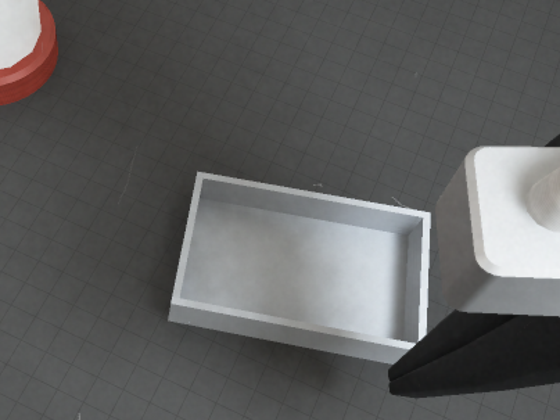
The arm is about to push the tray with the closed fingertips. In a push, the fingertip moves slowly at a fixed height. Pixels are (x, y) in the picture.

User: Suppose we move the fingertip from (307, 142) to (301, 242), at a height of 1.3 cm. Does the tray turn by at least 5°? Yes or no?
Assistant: No

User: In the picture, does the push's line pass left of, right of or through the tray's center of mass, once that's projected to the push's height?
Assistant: Through it

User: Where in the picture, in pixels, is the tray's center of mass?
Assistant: (297, 270)

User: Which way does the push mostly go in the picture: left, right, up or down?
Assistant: down
